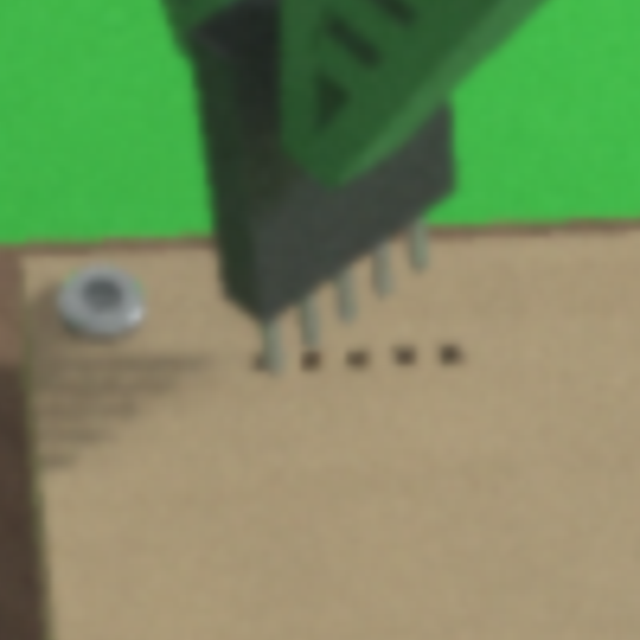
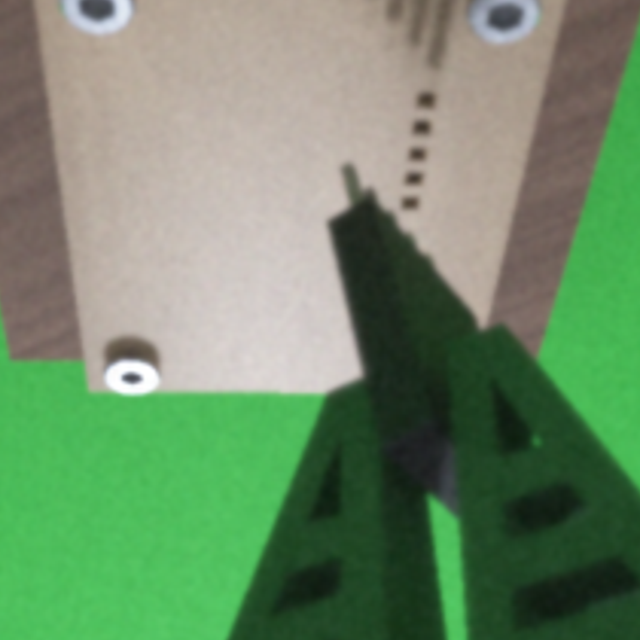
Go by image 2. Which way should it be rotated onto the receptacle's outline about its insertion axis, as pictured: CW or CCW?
CW

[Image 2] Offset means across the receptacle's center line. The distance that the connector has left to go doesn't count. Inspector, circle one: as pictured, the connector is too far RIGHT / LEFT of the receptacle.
Left

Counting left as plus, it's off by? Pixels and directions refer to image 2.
3 mm

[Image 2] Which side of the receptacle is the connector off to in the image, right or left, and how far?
Left, 3 mm

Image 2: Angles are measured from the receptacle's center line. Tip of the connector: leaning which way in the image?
Left

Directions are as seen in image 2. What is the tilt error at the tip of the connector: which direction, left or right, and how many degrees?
Left, 8°

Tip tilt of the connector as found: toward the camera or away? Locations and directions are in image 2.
As found, the tip is tilted 7° away from the camera.

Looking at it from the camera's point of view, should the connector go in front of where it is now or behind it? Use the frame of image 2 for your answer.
behind
